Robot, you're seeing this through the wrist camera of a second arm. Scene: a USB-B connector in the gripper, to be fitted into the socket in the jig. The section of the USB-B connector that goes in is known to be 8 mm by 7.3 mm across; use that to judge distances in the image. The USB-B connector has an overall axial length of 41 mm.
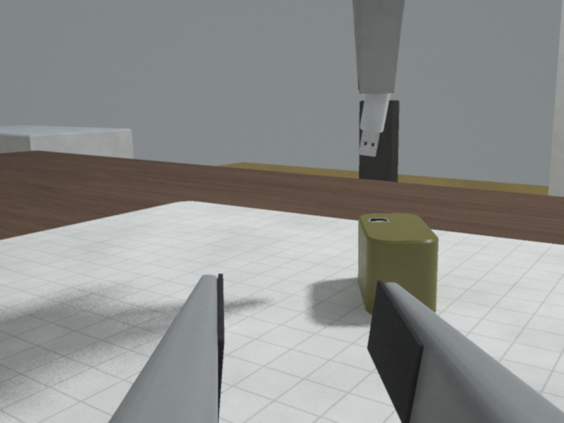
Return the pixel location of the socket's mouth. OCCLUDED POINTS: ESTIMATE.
[378, 220]
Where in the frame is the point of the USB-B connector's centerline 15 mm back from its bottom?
[372, 123]
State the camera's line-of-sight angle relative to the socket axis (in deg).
78
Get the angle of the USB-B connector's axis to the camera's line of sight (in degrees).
80
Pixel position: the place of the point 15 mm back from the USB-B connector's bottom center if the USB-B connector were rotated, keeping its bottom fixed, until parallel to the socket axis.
[367, 123]
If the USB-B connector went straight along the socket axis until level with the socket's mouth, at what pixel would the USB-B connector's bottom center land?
[366, 221]
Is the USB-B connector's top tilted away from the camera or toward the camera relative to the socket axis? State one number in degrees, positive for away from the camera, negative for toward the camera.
-5
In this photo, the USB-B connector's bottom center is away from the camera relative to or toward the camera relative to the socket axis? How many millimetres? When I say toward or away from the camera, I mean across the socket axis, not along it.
Can't tell exactly from this view: somewhere between 13.0 mm toward and 2.0 mm toward. I'd look again from closer, or from another side.
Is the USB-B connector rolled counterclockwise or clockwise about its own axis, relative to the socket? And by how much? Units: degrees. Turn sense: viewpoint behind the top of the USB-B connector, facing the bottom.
Can't tell exactly from this view: somewhere between 9° clockwise and 19° counterclockwise. I'd look again from closer, or from another side.
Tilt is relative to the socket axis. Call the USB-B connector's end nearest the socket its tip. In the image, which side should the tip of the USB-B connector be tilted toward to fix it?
Right
